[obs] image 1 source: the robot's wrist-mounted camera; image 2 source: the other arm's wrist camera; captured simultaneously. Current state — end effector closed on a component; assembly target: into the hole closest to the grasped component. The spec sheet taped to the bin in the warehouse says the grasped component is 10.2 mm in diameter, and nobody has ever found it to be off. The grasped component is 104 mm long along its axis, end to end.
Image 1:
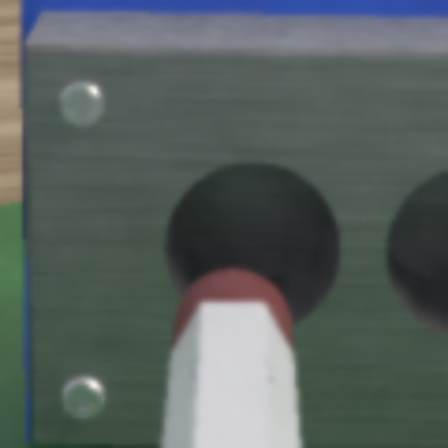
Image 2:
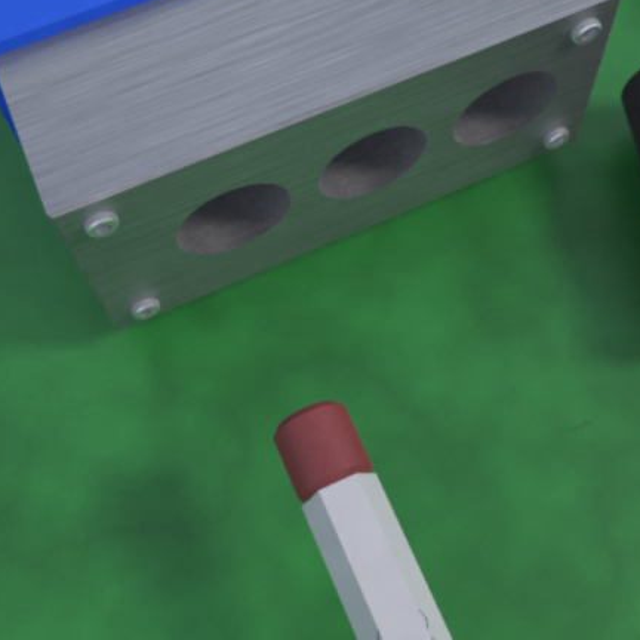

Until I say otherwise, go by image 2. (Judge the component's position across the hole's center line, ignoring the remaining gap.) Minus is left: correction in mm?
1.9 mm

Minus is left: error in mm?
-1.9 mm

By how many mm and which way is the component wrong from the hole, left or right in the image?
1.9 mm left
